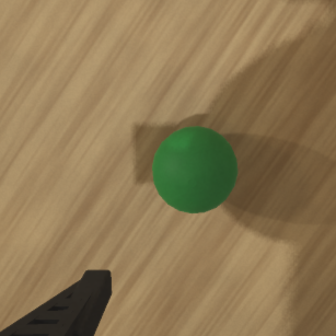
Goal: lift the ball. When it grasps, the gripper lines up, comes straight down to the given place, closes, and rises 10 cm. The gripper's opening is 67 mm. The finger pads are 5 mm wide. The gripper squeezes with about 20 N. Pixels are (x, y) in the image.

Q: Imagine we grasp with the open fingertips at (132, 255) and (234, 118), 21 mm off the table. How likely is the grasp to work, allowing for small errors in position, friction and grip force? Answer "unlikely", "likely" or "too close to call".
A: too close to call
